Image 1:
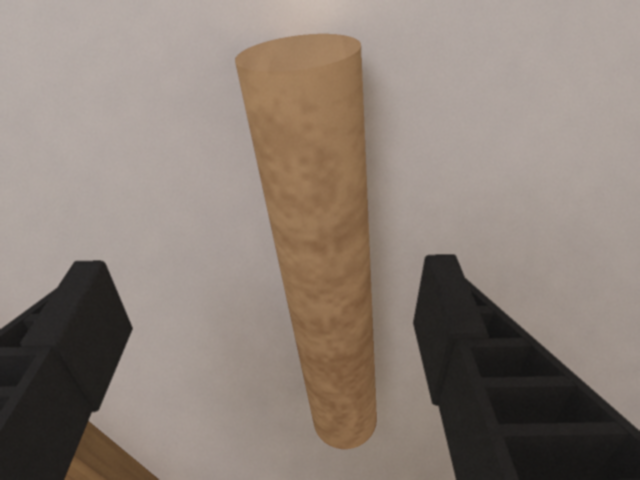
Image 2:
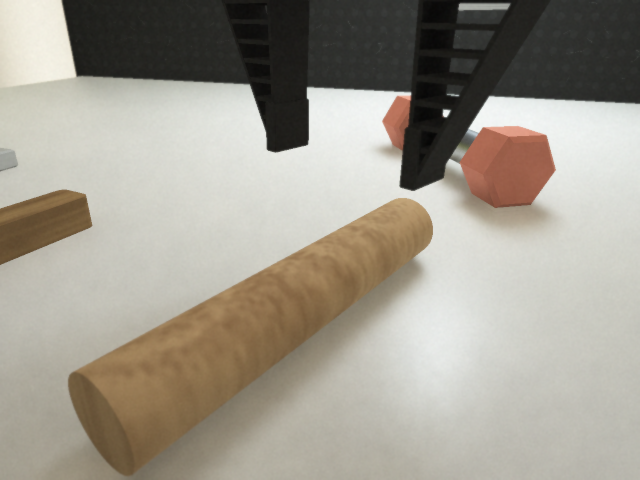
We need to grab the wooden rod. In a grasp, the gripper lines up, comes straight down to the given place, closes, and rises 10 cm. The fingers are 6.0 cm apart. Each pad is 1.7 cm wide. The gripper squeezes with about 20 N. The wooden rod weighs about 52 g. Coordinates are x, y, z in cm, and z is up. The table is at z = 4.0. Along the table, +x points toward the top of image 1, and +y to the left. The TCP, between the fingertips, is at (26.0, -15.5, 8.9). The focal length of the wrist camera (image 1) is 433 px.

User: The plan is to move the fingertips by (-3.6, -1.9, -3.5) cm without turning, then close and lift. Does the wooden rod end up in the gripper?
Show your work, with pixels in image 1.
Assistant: Open fingertips: (250, 295) and (439, 291)
Their height above the table: 1.4 cm
Way in: clear.
The fingers overlap it by 1.3 cm from their tips.
Width at the pads: 2.8 cm
Once gripped, the pads press on it about 10° from head-on.
Weight: about 52 g
Center of mass: (329, 294), 0.1 cm horizontally from the middle of where it's gripped
The pads can hold that.
Answer: Yes

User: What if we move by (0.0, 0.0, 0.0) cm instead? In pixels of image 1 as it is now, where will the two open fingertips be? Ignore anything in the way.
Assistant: (122, 296) and (419, 290)

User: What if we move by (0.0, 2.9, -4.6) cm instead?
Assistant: (75, 180) and (286, 177)

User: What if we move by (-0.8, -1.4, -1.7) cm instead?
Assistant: (212, 269) and (457, 265)
